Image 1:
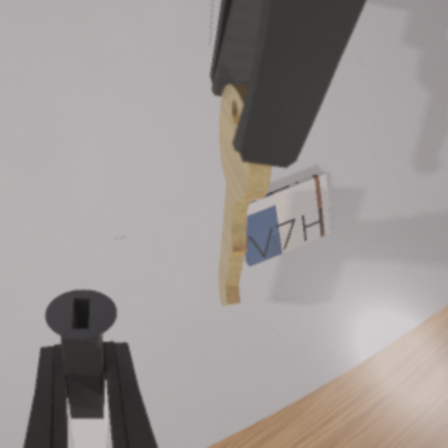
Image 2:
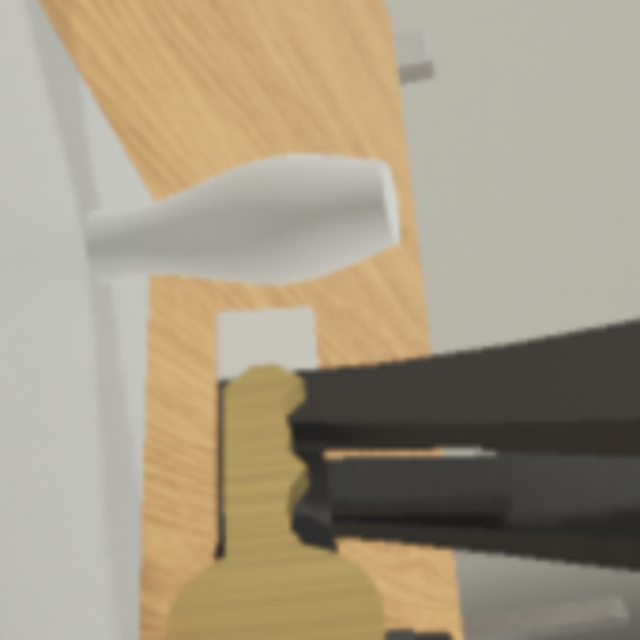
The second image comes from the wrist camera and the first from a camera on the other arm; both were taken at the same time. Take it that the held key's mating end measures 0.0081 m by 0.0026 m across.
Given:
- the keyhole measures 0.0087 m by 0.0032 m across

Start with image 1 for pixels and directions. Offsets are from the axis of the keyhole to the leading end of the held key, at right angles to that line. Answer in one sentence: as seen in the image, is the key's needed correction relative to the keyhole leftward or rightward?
Its needed correction is leftward.
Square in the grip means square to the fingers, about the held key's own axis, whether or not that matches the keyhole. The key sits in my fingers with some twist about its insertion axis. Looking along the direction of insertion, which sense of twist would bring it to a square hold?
Clockwise
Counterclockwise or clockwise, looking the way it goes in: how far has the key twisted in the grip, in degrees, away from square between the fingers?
counterclockwise, 5 degrees
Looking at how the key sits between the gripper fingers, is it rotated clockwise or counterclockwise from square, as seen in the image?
Counterclockwise
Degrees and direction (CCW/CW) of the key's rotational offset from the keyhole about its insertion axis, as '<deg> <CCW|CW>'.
5 CCW
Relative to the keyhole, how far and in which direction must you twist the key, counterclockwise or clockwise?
Twist it 5° clockwise.
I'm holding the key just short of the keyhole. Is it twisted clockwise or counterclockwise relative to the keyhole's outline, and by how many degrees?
Counterclockwise, 5 degrees.
